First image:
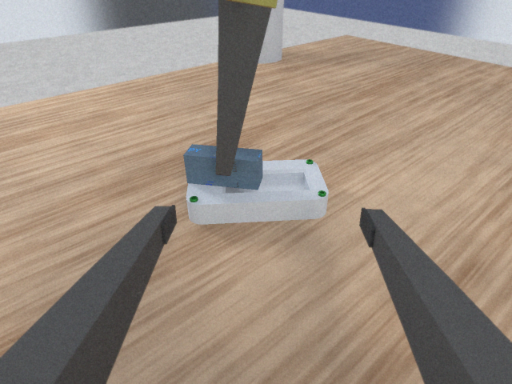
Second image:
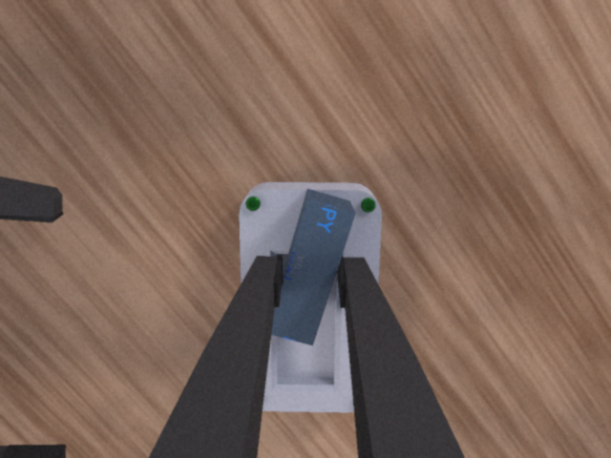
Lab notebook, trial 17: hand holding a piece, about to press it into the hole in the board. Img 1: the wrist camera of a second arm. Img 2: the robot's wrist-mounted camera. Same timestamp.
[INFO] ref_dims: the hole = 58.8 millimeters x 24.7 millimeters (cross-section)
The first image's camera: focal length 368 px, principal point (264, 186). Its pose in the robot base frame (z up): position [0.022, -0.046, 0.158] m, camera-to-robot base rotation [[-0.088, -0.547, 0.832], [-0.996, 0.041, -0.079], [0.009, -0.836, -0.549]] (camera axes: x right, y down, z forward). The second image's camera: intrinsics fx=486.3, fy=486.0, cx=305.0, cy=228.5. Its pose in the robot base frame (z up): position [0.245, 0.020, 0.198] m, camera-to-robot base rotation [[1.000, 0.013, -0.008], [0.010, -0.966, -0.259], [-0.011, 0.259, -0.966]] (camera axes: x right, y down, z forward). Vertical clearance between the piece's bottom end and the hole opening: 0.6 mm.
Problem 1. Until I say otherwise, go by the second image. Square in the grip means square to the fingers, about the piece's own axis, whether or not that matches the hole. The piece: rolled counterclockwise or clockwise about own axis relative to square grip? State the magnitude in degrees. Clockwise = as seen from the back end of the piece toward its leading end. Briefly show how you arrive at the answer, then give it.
Across its leading end, its midline runs from (289, 250) to (330, 261)
Square in the fingers, that would run from (288, 255) to (331, 256)
So it's rolled about 16° clockwise
Answer: clockwise, 16 deg
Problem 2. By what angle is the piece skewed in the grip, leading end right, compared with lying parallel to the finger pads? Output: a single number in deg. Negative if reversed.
-1
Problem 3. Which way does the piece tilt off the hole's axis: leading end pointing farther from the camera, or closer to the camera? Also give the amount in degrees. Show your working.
Leading end at (309, 256)
20 mm back along its center line: (310, 273)
If it were straight, that would be at (309, 274)
The difference has a component of 0.8 px closer to the camera
At about 2.68 px/mm, that's 0.8 / 2.68 = 0.3 mm
Its back end leans asin(0.3 / 20) = 1° that way, so its leading end points farther from the camera
Answer: farther, 1 deg
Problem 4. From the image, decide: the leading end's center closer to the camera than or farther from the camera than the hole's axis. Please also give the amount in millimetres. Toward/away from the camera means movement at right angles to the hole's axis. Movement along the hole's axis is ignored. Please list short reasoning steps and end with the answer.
The second image: leading end at (309, 256), hole at (306, 324)
The first image: leading end at (225, 180), hole at (266, 180)
Let g be the gap along the axis, d the offset away from the second image's camera, and s the offset to the right in the second image
s ≈ 1.1 mm
In the second image it looks -26.1 mm out along the axis: 0.44 g + 0.9 d - 0.01 s = -26.1
In the first image it looks -0.4 mm out along the axis: 0.85 g + 0.05 d + 0.53 s = -0.4
Solving: g = 0.6 mm, d = -29.3 mm
Answer: closer, 29.3 mm
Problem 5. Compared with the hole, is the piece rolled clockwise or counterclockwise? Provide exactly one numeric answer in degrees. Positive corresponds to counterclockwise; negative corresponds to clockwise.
-16
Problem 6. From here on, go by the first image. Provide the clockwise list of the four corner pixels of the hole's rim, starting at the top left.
(225, 173), (303, 170), (310, 188), (225, 191)
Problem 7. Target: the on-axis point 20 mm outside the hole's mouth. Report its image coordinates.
(266, 155)
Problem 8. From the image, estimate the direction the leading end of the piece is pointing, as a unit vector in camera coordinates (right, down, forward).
[0.01, 0.84, 0.54]
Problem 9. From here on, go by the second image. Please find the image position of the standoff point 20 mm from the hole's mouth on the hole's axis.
(305, 348)
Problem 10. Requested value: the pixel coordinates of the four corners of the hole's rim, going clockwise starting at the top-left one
(275, 255), (338, 255), (334, 387), (276, 387)
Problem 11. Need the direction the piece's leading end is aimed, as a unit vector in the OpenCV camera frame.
[0.00, -0.24, 0.97]
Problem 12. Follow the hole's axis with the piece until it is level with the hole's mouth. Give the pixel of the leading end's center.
(309, 255)
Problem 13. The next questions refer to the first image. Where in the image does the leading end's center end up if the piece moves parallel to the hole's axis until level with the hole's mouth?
(225, 181)
